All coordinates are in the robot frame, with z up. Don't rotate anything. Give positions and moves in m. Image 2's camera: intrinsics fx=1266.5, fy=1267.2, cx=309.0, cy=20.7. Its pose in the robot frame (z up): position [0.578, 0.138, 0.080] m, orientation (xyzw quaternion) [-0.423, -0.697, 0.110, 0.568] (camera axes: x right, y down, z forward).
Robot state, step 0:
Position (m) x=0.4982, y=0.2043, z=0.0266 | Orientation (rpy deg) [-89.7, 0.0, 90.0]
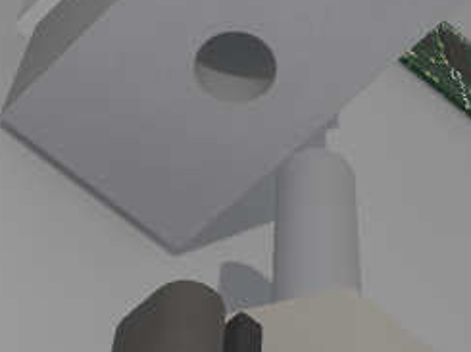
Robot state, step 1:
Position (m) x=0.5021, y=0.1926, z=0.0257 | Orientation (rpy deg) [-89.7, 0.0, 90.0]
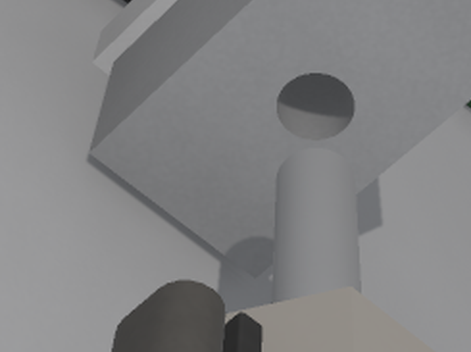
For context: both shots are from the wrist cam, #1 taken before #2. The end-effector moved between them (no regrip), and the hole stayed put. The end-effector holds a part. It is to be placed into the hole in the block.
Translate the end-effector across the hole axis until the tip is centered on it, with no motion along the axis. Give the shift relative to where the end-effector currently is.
x=0.0000, y=0.0007, z=-0.0006
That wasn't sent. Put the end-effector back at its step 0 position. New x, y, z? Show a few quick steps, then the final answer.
Now at x=0.5021, y=0.1926, z=0.0257
Move by x=-0.0039, y=0.0117, z=0.0009
x: 0.5021 - 0.0039 = 0.4982
y: 0.1926 + 0.0117 = 0.2043
z: 0.0257 + 0.0009 = 0.0266
=> x=0.4982, y=0.2043, z=0.0266
